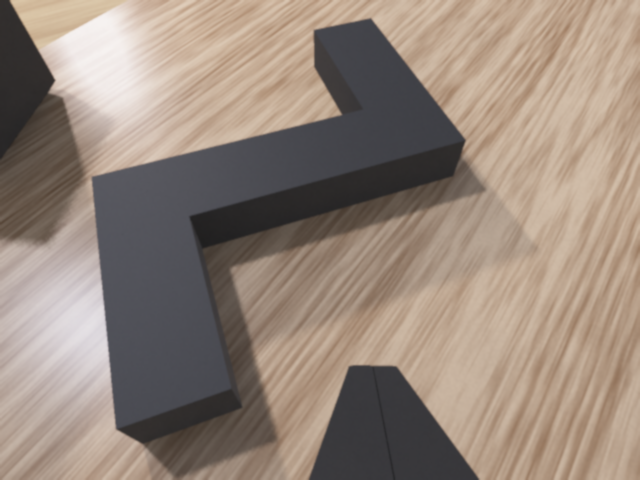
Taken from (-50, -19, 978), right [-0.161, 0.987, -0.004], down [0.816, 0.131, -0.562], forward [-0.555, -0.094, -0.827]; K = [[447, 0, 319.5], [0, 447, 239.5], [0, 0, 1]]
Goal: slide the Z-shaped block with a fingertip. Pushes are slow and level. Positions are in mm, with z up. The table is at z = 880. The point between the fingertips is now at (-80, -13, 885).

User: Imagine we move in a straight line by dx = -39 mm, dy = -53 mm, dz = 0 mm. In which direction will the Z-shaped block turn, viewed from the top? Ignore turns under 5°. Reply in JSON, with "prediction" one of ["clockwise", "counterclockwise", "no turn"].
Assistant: {"prediction": "clockwise"}

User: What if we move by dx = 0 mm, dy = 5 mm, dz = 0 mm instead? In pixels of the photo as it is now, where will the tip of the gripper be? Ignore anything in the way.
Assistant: (396, 383)
